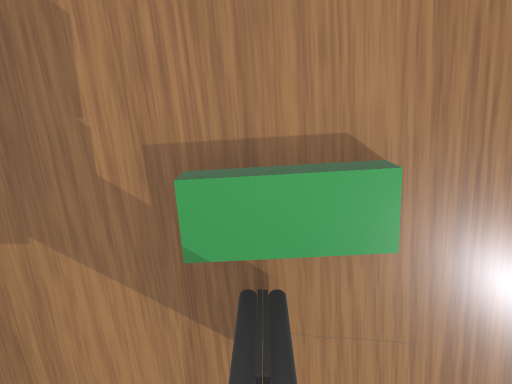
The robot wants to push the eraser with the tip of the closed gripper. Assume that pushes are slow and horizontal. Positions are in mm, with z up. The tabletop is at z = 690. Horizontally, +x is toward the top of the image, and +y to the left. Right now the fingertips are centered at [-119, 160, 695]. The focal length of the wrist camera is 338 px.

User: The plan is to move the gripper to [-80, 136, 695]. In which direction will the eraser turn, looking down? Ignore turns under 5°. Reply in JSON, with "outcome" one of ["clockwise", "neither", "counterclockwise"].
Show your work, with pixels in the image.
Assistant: The push goes from [262, 325] to [357, 190].
In the image, it goes mostly up.
The center of mass is at [286, 210].
The push's line passes right of the center of mass.
Pushing up, right of the center of mass, turns it counterclockwise.
Answer: {"outcome": "counterclockwise"}
